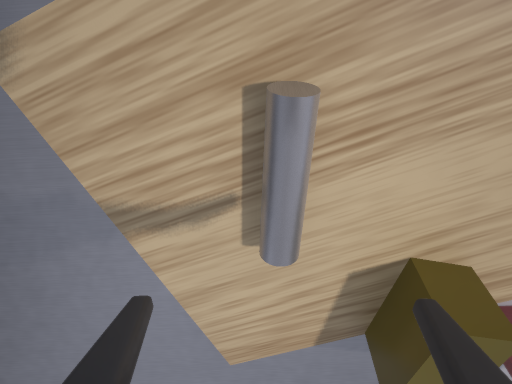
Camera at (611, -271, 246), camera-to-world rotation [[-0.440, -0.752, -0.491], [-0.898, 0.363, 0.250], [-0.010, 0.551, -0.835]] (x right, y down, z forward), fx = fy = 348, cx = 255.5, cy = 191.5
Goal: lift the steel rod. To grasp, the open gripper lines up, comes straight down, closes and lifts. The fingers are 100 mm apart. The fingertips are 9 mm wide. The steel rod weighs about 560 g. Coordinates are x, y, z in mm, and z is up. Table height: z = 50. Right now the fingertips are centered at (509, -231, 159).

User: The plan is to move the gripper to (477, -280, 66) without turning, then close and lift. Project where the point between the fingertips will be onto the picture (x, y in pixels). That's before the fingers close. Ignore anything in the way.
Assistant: (367, 188)

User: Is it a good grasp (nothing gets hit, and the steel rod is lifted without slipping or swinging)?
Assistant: No
